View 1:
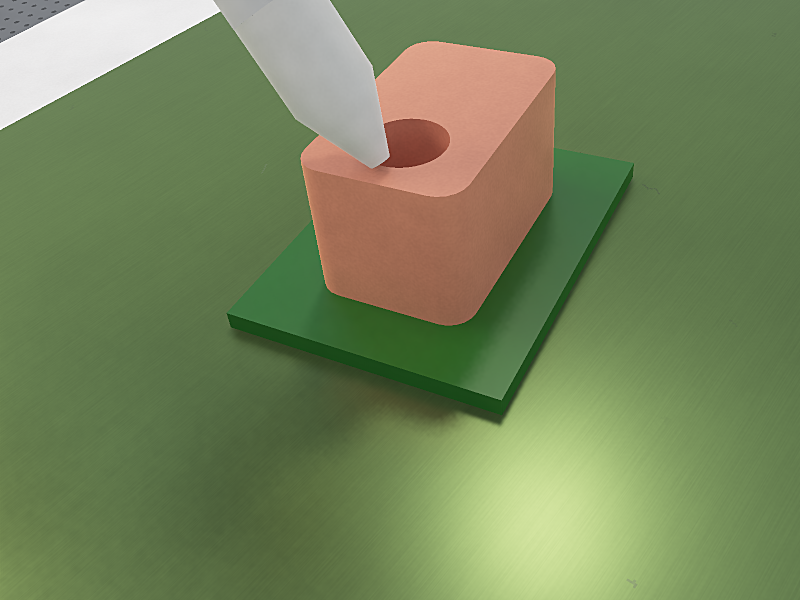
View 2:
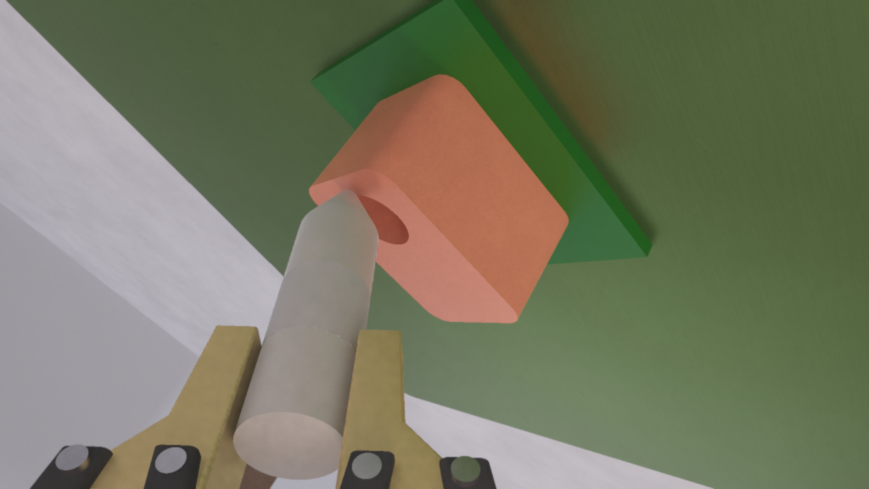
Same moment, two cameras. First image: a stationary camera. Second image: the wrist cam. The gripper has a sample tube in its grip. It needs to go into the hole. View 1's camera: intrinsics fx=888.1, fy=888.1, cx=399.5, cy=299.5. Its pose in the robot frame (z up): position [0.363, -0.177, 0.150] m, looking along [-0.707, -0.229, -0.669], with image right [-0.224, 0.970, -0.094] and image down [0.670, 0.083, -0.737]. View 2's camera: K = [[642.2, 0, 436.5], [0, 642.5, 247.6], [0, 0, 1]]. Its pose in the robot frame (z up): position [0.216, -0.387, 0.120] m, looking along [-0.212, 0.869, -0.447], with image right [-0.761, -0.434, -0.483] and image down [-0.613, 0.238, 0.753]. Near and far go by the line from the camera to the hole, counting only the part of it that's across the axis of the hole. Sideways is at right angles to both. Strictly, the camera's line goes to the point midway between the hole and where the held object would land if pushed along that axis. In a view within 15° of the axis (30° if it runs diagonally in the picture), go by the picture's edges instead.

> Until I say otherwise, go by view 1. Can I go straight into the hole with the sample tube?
Not yet. Swing the sample tube's tail end 27° to the right and 23° nearer to the camera, pivoting on its leading end. Shift the sample tube 6 mm to the right and 9 mm further from the camera. Then guide it straight in.
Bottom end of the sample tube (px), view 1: (380, 162)
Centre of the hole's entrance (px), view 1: (405, 142)
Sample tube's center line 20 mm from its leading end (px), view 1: (327, 84)
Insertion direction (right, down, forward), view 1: [0.09, 0.74, 0.67]
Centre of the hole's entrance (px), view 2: (377, 220)
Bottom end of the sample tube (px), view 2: (348, 197)
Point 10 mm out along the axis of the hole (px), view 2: (358, 247)
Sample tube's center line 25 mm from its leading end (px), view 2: (334, 254)
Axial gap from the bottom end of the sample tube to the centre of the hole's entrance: 2 mm
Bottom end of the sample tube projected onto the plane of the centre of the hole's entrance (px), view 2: (351, 193)
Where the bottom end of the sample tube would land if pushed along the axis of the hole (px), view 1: (380, 168)
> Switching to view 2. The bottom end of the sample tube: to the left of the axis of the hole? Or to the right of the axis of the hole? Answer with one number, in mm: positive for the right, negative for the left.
-10
